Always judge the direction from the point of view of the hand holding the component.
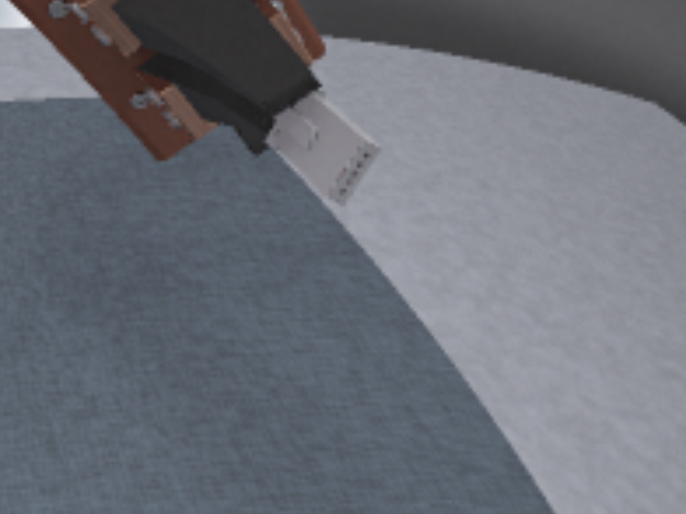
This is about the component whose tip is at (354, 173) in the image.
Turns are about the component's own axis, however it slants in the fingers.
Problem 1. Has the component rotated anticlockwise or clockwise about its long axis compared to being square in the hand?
clockwise
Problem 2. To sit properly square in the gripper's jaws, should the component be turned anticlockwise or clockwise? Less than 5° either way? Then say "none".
anticlockwise
